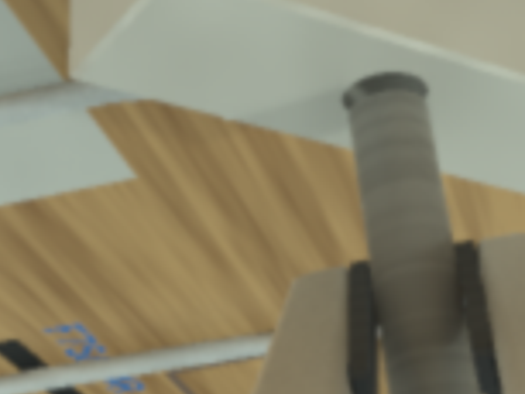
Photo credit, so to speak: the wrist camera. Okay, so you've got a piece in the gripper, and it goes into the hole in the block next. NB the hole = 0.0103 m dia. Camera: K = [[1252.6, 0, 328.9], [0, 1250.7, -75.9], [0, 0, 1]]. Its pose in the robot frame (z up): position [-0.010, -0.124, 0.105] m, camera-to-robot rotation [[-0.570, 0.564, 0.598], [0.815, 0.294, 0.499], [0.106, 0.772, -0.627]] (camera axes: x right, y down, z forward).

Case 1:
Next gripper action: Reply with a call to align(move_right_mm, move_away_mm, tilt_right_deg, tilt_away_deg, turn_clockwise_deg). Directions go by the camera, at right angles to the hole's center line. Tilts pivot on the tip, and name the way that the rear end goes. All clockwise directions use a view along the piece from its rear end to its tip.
align(0.0, -0.2, -1, 0, 0)
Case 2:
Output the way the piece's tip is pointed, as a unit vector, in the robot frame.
[0.01, -0.01, -1.00]
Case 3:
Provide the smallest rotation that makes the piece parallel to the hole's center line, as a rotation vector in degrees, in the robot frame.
[0, 0, 0]
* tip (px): (388, 112)
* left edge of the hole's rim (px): (342, 102)
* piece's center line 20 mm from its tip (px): (415, 273)
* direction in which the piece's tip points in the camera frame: [-0.12, -0.77, 0.63]
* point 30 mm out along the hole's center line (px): (424, 346)
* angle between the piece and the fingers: 39 degrees
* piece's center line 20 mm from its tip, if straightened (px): (413, 274)
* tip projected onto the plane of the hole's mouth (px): (385, 96)
